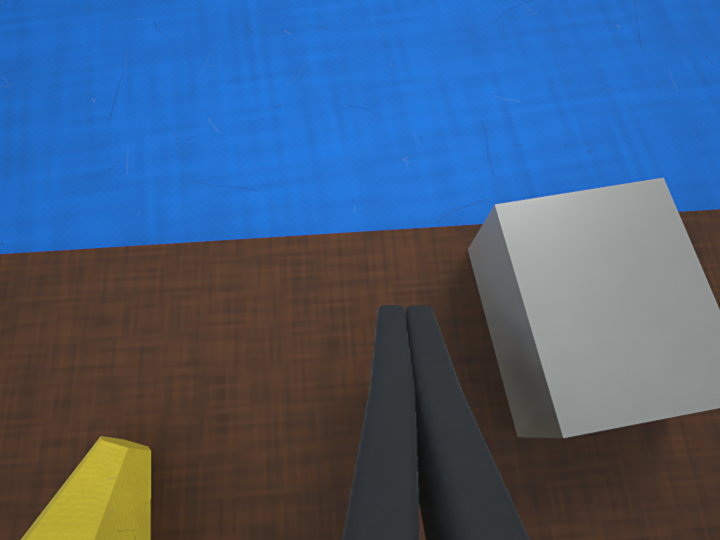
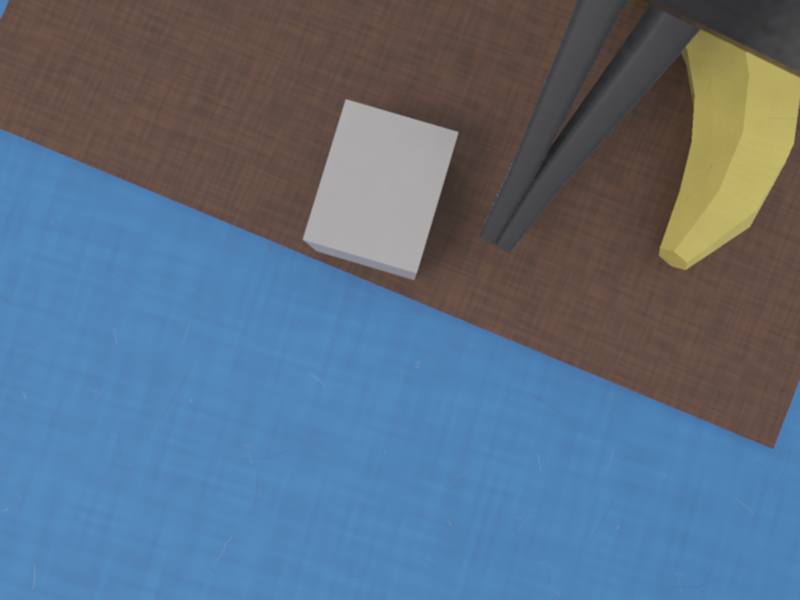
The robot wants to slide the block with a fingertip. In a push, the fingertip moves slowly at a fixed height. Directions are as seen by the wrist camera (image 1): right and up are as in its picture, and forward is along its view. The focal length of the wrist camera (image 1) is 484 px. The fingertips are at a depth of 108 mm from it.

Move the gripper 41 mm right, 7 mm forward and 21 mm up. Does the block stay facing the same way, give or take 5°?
No

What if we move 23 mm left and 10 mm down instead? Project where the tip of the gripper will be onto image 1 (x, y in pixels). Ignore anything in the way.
(298, 386)

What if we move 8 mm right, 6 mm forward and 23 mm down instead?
(432, 435)
